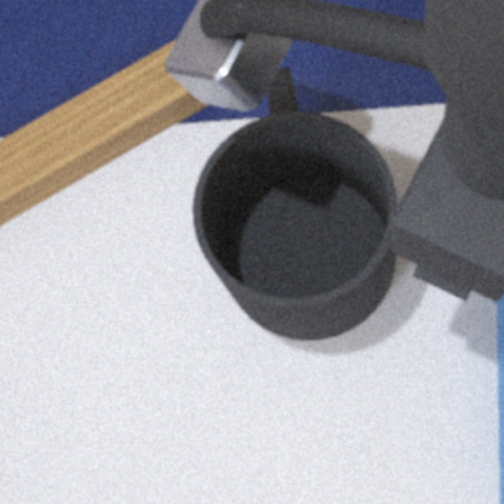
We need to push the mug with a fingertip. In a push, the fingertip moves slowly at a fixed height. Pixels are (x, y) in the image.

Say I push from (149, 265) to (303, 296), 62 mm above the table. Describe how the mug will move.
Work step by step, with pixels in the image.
In the image, it goes mostly right.
The center of mass is at (302, 226). Projected to the push's height, it's at (296, 205).
The push's line passes below the center of mass.
Pushing right, below the center of mass, turns it counterclockwise.
Answer: It slides, and turns counterclockwise by about 40° (seen from above).
